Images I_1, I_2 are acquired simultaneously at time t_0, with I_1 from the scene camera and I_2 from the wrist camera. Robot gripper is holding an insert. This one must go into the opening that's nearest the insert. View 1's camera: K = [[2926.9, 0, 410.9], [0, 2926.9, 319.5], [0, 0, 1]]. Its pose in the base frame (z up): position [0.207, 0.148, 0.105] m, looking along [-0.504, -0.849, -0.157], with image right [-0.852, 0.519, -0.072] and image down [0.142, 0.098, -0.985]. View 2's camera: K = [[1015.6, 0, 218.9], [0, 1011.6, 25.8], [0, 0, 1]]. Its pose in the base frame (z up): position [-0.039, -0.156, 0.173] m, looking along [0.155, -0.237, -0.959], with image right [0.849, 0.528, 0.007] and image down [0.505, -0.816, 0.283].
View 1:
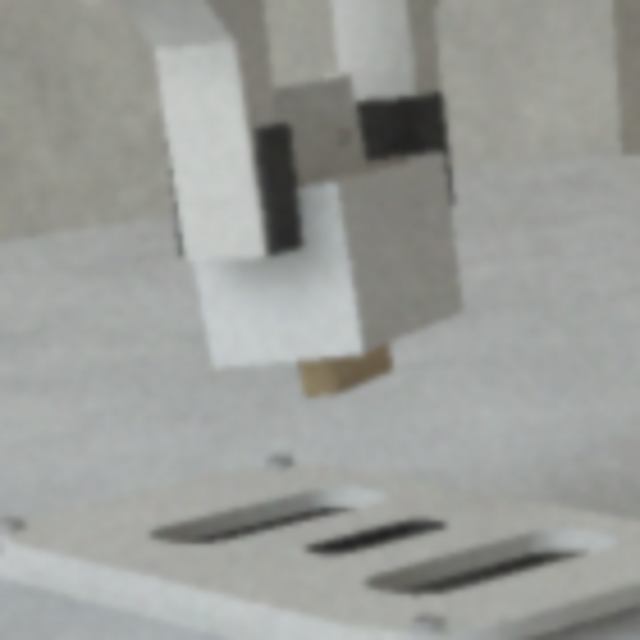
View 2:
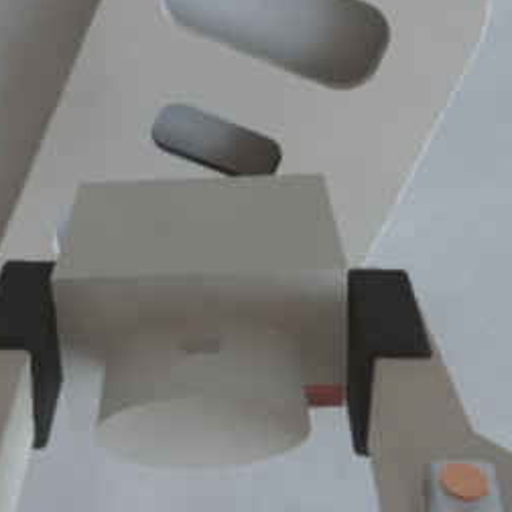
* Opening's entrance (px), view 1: x=376, y=536
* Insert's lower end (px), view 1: x=349, y=383
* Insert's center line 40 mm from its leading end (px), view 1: x=306, y=113
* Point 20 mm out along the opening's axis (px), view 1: x=366, y=403
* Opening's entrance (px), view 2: x=217, y=144
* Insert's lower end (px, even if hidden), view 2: x=205, y=222
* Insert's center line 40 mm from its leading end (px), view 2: x=202, y=404
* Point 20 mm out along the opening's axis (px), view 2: x=217, y=194
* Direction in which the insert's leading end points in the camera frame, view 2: [0.00, -0.37, 0.93]
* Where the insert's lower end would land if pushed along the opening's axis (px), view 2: x=206, y=163
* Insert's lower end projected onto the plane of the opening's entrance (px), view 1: x=360, y=532

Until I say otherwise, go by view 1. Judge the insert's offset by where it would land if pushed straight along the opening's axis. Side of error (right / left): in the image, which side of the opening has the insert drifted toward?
Left

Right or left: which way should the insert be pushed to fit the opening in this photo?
It should be pushed to the right.

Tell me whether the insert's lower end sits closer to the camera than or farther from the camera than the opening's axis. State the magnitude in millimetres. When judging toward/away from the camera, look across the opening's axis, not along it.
Farther, 3 mm

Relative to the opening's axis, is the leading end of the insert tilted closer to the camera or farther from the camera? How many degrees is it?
Closer, 3°

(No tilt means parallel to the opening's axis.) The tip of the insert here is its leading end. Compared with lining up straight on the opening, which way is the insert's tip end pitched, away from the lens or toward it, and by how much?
Toward the lens, 3°

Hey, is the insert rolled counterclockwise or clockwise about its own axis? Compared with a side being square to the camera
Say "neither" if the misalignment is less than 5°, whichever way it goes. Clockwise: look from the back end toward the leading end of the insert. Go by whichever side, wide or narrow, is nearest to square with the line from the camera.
Clockwise

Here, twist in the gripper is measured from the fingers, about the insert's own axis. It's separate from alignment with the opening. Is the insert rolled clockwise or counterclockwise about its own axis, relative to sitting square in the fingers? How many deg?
Counterclockwise, 4°

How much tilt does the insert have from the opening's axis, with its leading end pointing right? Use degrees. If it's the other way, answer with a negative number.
5

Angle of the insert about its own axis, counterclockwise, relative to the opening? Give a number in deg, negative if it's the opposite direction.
26

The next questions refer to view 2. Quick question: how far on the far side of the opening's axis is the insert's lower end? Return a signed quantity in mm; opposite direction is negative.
4

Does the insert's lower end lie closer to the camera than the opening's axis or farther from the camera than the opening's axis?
Farther
